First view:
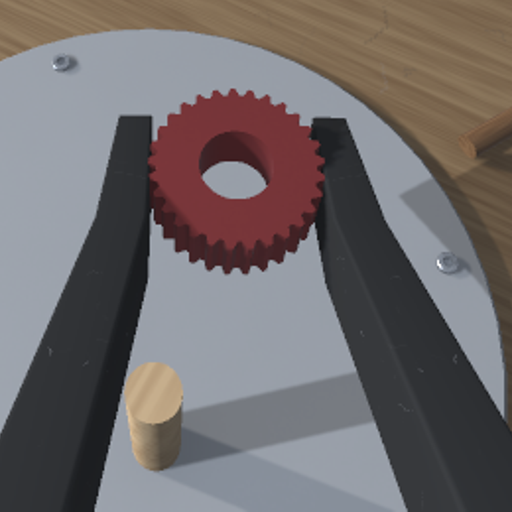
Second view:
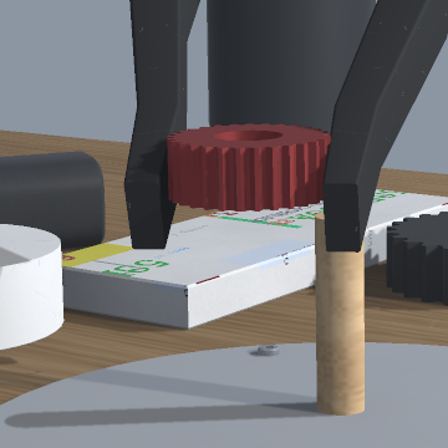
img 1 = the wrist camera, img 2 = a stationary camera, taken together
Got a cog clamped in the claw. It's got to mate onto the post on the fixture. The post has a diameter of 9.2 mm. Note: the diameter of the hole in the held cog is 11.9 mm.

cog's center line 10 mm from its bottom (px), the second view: (248, 138)
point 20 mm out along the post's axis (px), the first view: (151, 354)
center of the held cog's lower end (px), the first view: (232, 193)
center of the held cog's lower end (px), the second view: (249, 196)
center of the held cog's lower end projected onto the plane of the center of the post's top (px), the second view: (250, 248)
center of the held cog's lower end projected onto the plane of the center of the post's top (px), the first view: (229, 215)
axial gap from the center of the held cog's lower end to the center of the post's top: 9.2 mm
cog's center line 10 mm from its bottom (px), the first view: (236, 166)
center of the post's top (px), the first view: (153, 392)
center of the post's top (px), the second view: (339, 215)

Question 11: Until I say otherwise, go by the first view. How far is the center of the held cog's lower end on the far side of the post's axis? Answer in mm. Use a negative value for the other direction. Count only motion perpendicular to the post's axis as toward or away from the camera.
30.2

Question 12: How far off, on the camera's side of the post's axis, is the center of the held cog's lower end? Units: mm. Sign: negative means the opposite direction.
-30.2
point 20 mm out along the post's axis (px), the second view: (338, 110)
